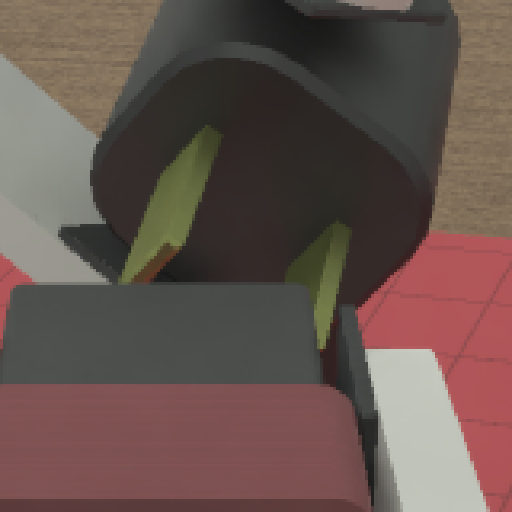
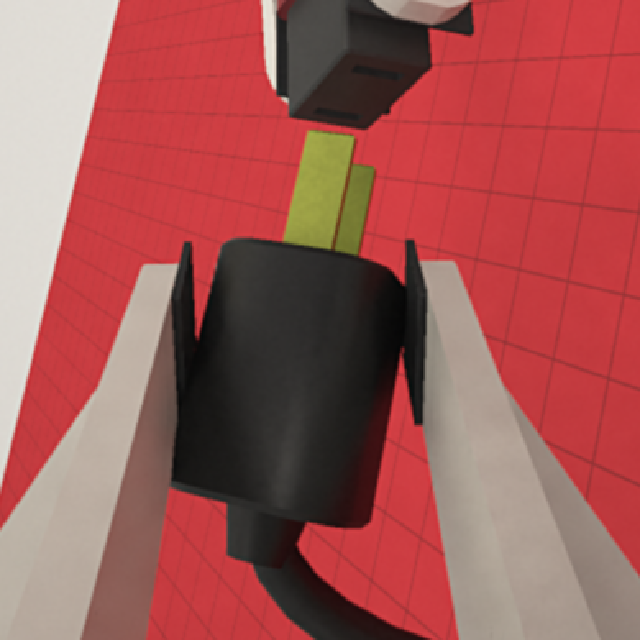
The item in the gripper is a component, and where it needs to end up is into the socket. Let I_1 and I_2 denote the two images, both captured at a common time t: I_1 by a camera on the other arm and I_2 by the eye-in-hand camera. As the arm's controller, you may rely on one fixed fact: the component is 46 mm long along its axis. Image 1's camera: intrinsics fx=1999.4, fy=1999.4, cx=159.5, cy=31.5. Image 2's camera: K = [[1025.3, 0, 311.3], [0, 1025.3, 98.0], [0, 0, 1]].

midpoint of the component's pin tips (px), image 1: (219, 319)
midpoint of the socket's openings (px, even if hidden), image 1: (159, 363)
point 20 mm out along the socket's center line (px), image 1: (159, 240)
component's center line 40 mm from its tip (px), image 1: (300, 56)
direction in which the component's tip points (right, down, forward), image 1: [-0.21, 0.46, -0.86]
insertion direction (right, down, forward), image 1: [0.00, 0.32, -0.95]
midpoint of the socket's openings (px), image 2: (357, 94)
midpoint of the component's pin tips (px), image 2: (344, 149)
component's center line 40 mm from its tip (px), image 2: (278, 458)
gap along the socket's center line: 6.2 mm
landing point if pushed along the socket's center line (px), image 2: (343, 107)
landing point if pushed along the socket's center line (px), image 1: (222, 361)

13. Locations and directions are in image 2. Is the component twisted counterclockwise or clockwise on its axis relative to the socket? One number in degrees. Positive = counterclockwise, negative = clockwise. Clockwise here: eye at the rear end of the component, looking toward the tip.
36

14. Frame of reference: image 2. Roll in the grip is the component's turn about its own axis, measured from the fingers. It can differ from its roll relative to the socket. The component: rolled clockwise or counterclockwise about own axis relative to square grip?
counterclockwise

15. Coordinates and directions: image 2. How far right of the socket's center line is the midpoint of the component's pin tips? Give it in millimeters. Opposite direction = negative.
-2.0

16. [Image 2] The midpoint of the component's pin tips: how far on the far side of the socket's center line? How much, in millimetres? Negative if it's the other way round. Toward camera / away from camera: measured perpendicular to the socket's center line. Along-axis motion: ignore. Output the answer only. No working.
3.8

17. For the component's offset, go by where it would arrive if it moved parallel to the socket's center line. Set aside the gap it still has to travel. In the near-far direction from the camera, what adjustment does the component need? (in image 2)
Move it nearer the camera.

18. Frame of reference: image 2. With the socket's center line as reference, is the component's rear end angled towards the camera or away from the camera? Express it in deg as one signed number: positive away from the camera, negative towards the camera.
7

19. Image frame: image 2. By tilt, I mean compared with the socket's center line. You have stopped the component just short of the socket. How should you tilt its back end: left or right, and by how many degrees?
Right, 13°
